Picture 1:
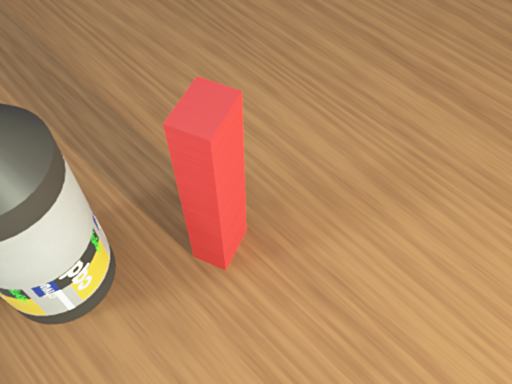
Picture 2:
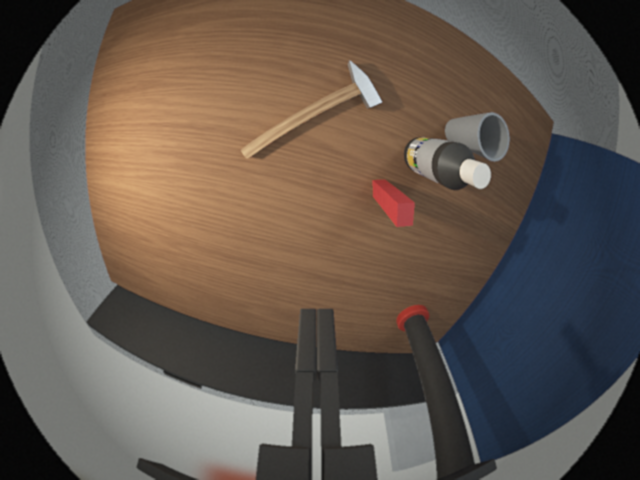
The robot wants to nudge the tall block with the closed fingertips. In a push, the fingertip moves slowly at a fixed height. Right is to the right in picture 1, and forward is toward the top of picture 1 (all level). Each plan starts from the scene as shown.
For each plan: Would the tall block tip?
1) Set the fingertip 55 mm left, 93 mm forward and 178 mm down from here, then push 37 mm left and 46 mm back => Yes
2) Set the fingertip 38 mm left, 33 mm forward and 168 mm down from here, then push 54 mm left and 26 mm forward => Yes
